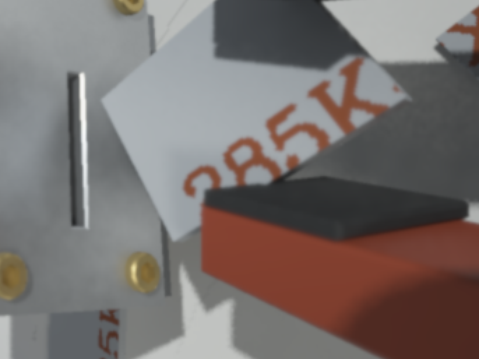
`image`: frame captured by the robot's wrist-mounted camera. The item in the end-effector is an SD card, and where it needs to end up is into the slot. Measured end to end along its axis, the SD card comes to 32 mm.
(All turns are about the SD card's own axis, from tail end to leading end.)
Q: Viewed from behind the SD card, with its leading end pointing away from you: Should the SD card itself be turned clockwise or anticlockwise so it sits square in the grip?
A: anticlockwise
